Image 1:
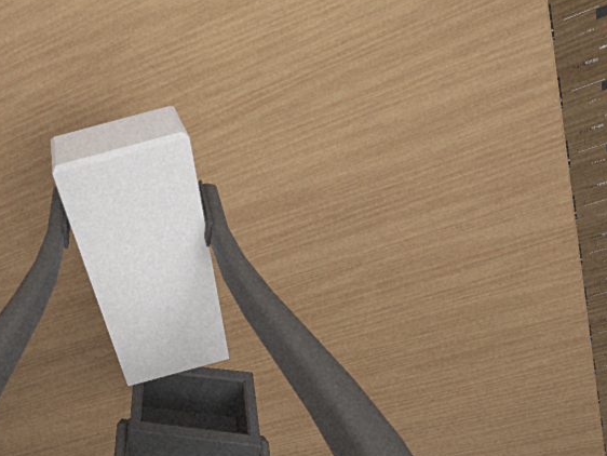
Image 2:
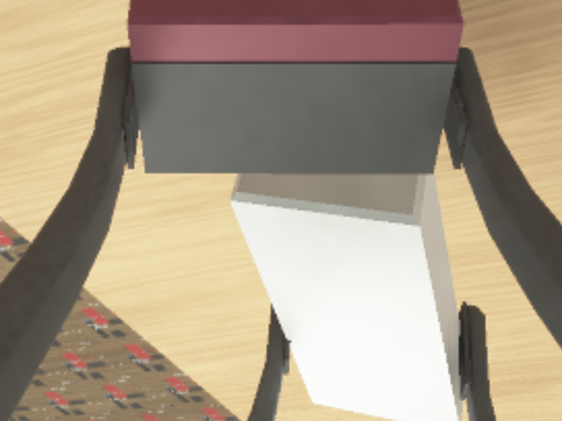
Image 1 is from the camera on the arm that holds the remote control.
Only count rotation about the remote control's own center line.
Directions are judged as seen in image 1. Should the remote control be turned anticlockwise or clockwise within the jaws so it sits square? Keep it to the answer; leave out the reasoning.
Clockwise
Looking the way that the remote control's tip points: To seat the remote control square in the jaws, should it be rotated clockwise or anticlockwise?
Clockwise
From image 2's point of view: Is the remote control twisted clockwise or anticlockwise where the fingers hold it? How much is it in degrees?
Clockwise, 7 degrees
